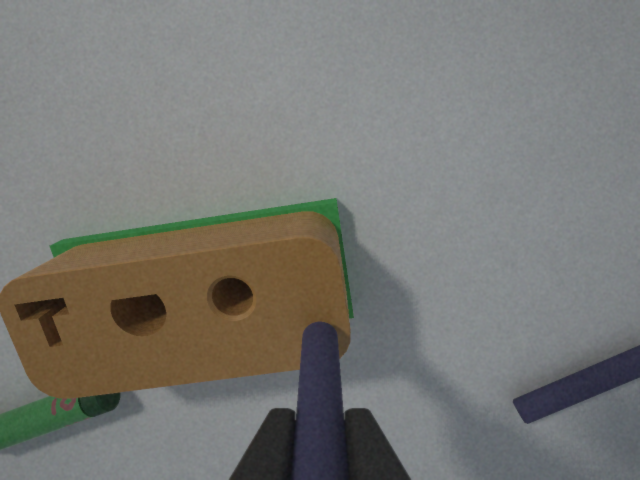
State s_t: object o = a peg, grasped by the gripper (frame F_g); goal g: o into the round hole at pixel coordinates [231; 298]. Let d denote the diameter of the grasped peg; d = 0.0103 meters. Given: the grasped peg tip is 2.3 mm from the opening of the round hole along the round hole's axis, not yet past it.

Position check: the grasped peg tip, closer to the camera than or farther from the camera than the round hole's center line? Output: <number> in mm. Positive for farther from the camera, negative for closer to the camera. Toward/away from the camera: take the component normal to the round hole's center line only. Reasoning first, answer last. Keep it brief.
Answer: Tip at x=320, y=335, round hole at x=231, y=298
Gap along the axis ≈ 2.3 mm
Pushed straight in, it lands at x=320, y=331
Its miss has a component of 12.1 px farther from the camera
Scale that way ≈ 3.06 px/mm
Offset = 12.1 / 3.06 = 4.0 mm
Final answer: 4.0
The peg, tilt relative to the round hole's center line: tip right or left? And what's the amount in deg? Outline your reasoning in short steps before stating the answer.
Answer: Tip at x=320, y=335
30 mm back along its center line: x=320, y=406
If it were straight, that would be at x=317, y=406
The difference has a component of 2.0 px right
At about 4.49 px/mm, that's 2.0 / 4.49 = 0.4 mm
Its rear end leans asin(0.4 / 30) = 1° that way, so its tip points left
Final answer: Left, 1°
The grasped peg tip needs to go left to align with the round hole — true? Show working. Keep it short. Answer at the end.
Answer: Tip at x=320, y=335, round hole at x=231, y=298
Gap along the axis ≈ 2.3 mm
Pushed straight in, it lands at x=320, y=331
Its miss has a component of 93.9 px right
Scale that way ≈ 3.42 px/mm
Offset = 93.9 / 3.42 = 27.5 mm
Final answer: Yes
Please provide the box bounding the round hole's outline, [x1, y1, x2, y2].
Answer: [210, 279, 252, 317]
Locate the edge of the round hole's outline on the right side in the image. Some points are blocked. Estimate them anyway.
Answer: x=252, y=303
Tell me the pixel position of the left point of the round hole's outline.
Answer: x=211, y=293
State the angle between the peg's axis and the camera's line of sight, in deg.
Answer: 30°
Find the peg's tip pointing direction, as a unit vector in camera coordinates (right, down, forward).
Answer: [0.00, -0.29, 0.96]
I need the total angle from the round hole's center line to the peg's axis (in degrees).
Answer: 1°
